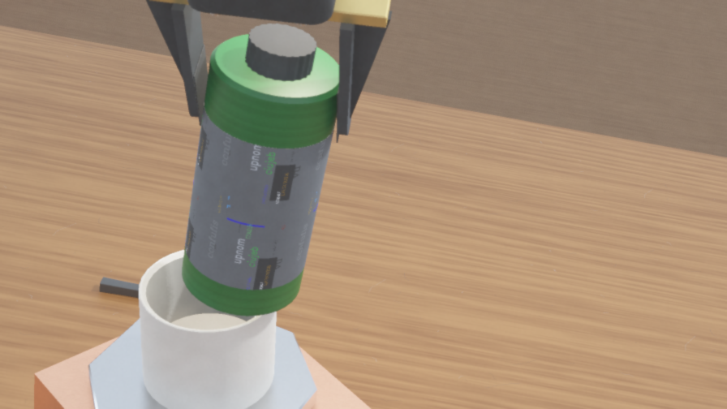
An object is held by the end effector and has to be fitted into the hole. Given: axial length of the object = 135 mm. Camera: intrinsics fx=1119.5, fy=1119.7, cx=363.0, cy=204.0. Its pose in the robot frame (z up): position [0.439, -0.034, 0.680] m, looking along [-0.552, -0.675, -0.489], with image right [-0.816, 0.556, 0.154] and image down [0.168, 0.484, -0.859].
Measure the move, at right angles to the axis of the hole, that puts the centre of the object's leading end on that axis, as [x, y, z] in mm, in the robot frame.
[13.9, -8.2, -1.4]

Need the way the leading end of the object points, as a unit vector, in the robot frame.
[-0.02, -0.10, -0.99]

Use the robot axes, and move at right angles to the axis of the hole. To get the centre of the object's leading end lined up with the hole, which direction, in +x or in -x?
+x

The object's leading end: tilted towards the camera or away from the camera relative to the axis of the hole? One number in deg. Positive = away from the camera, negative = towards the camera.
2

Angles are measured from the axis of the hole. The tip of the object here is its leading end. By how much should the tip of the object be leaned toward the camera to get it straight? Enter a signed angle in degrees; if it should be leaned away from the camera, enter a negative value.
2°

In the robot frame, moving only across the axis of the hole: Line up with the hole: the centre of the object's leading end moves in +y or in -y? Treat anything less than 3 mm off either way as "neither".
-y

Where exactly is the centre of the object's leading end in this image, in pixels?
(241, 279)

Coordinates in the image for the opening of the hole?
(208, 287)

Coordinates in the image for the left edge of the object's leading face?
(185, 273)

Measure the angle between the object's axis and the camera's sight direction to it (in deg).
51 deg

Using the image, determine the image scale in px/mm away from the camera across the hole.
1.2

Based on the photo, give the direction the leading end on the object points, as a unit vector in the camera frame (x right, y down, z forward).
[-0.20, 0.80, 0.56]

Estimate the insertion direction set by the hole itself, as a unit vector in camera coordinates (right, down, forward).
[-0.07, 0.83, 0.55]

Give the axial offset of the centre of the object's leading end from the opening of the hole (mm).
5.5 mm

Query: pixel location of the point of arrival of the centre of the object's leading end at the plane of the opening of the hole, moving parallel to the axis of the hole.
(240, 287)

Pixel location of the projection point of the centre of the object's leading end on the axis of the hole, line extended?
(208, 278)

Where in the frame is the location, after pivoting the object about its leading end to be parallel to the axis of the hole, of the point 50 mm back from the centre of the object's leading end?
(242, 195)
